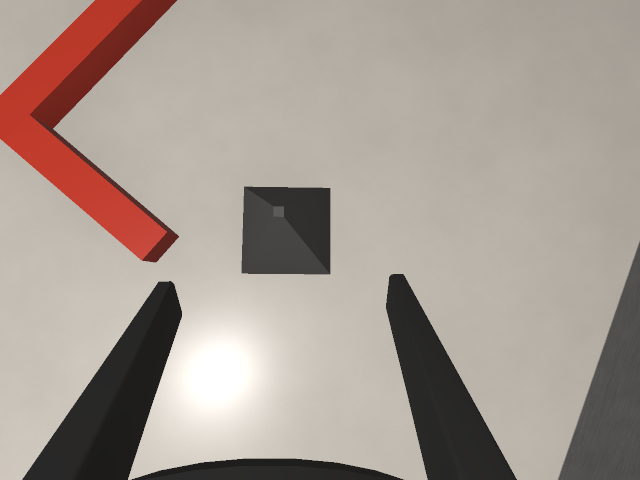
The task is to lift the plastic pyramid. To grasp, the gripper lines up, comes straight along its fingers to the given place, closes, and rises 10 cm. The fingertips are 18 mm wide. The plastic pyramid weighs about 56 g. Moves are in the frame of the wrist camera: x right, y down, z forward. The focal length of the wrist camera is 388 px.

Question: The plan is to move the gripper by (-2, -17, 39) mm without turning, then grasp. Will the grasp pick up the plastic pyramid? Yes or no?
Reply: No

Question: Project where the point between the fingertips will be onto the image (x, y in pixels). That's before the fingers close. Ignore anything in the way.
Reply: (286, 247)

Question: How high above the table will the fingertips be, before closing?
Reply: 50 mm

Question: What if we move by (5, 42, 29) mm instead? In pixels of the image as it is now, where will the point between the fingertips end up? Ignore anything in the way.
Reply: (301, 379)

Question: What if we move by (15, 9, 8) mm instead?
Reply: (323, 315)
